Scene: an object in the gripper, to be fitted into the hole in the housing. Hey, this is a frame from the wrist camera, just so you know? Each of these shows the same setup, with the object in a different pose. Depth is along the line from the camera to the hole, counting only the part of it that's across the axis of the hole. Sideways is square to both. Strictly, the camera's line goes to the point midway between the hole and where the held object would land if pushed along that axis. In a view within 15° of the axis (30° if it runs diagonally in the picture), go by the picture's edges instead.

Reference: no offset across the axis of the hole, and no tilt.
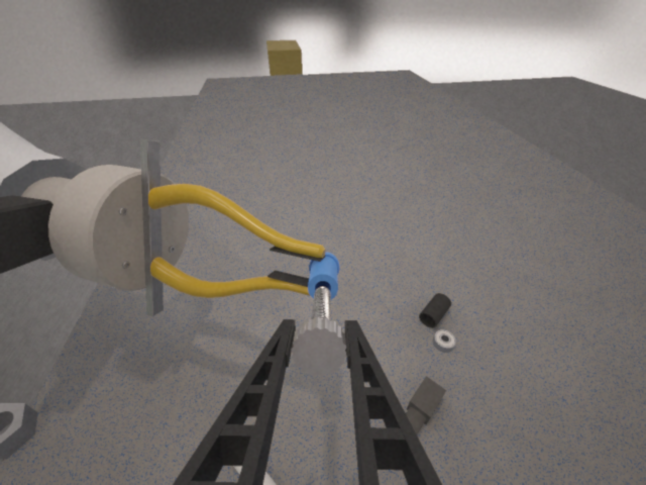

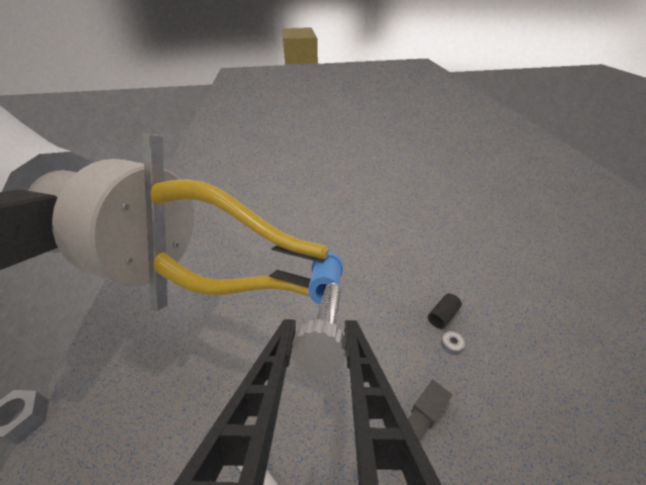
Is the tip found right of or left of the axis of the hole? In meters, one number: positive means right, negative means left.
0.0044
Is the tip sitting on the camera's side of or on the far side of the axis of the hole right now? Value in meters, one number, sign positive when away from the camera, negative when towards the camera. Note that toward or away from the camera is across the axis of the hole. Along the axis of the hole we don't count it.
-0.0022
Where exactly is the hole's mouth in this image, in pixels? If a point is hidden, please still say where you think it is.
(323, 291)
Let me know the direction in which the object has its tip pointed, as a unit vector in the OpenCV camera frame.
[0.15, -0.35, 0.93]

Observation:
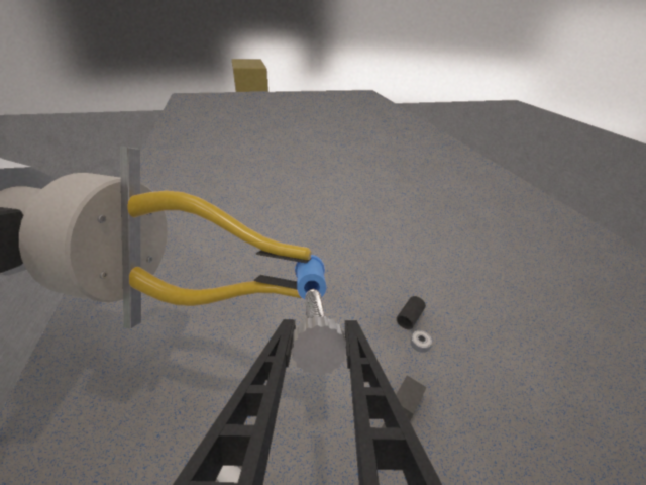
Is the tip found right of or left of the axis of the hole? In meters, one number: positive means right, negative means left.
0.0000
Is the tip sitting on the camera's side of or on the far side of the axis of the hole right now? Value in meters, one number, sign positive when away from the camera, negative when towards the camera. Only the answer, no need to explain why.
0.0001
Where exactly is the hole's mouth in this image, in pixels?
(311, 287)
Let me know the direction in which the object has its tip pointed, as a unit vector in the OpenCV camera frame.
[-0.08, -0.23, 0.97]

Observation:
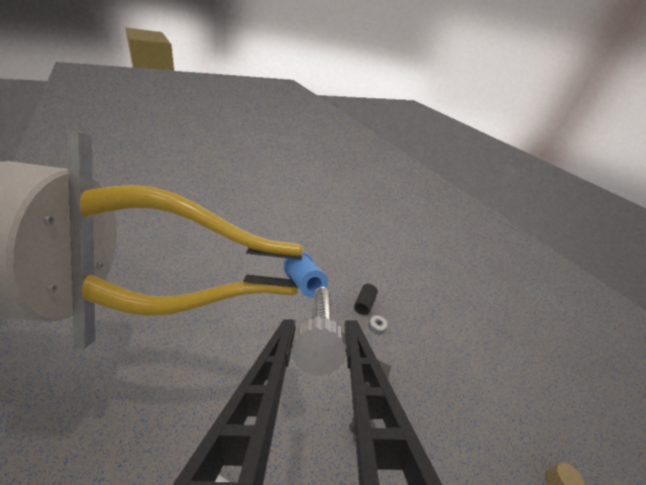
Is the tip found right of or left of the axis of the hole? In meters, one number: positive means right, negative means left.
-0.0001
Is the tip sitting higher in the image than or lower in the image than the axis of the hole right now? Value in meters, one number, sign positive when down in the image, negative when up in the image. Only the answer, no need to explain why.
0.0000
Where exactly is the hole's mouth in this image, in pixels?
(314, 284)
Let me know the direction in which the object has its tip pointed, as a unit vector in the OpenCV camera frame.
[0.03, -0.28, 0.96]

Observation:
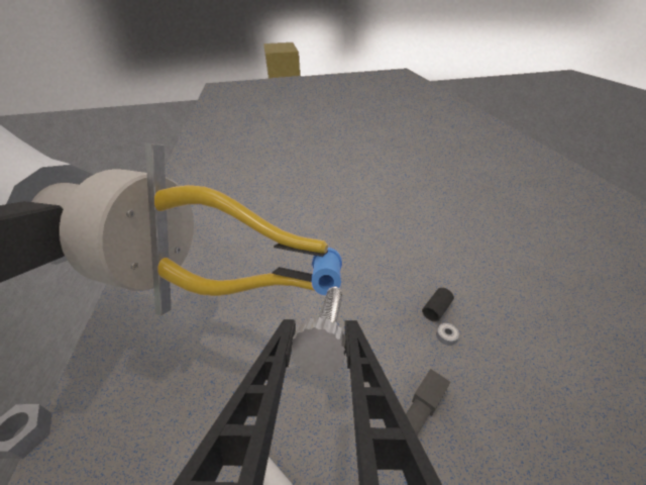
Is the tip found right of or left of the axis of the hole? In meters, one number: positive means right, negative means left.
0.0044
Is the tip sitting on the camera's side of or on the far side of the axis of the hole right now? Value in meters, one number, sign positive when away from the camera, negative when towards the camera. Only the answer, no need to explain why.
0.0009
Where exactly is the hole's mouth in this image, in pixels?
(326, 282)
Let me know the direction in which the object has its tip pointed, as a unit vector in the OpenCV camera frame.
[0.17, -0.28, 0.95]

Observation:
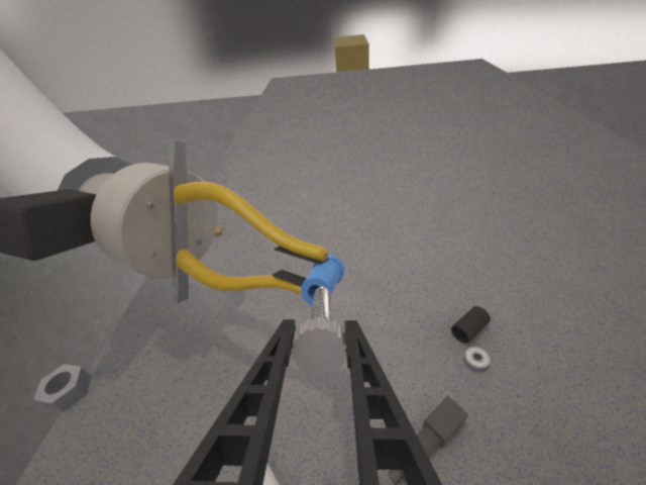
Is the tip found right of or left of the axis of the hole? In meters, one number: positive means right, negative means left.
0.0033
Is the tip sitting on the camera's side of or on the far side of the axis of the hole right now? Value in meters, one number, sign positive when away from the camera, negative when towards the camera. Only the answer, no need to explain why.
-0.0020
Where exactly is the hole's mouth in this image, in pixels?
(315, 292)
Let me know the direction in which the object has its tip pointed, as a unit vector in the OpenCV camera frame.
[0.03, -0.28, 0.96]

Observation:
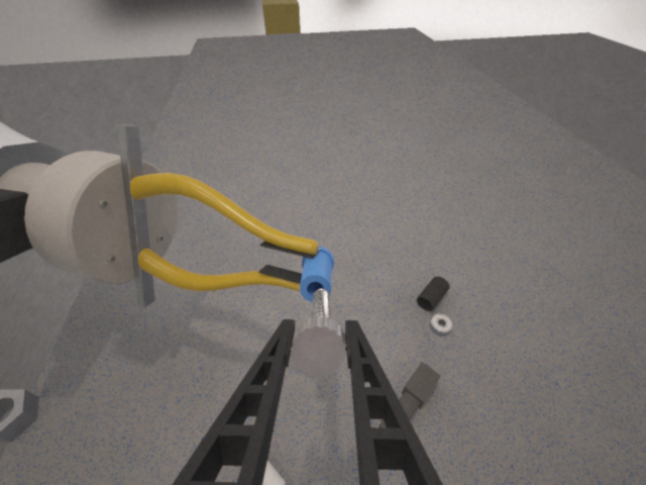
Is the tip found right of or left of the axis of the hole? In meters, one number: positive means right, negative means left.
0.0032
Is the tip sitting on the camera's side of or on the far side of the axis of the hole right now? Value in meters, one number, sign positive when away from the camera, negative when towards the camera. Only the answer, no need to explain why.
0.0034
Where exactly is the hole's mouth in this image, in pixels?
(315, 289)
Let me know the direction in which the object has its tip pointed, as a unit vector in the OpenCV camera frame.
[0.02, -0.24, 0.97]

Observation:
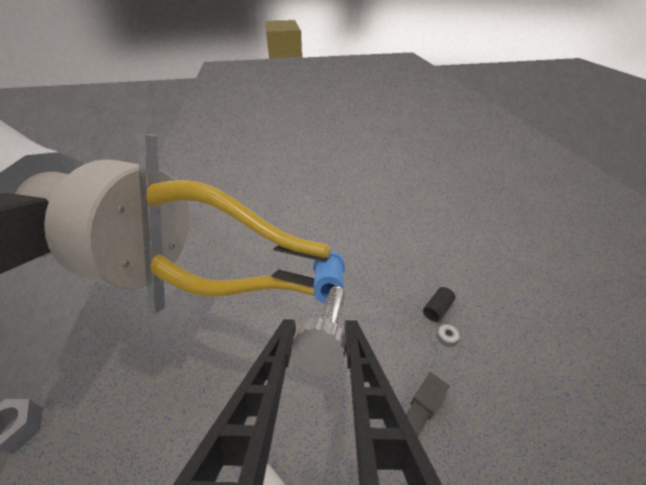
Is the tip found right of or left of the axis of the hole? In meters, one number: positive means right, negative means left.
0.0042
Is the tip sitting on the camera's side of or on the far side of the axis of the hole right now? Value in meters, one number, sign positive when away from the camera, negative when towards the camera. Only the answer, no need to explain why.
0.0000
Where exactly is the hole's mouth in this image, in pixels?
(328, 290)
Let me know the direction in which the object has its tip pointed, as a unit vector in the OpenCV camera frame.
[0.20, -0.29, 0.94]
